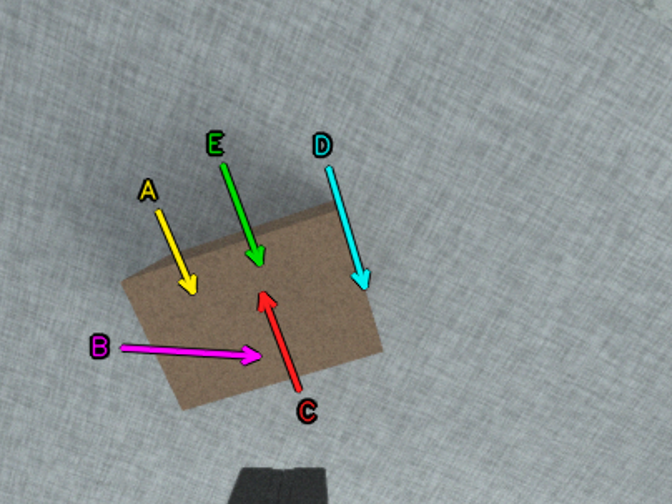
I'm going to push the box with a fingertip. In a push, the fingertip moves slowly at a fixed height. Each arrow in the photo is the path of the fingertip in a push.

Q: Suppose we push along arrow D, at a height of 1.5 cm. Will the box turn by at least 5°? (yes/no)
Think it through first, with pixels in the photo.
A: The push goes from (328, 168) to (364, 286).
In the photo, it goes mostly down.
The center of mass is at (264, 298). Projected to the push's height, it's at (269, 290).
The push's line passes right of the center of mass.
Pushing down, right of the center of mass, turns it clockwise.
Answer: yes
